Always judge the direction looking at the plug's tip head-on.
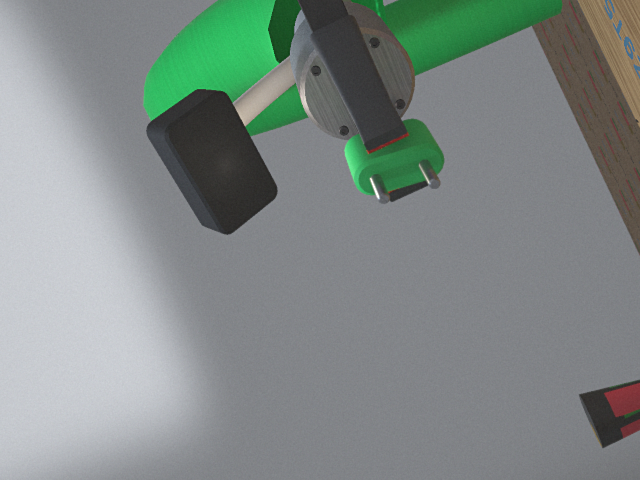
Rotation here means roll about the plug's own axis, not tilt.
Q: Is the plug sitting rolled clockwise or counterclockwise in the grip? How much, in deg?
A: Clockwise, 9°
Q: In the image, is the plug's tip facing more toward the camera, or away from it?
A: Toward
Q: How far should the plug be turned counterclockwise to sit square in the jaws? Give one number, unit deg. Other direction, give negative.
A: 9
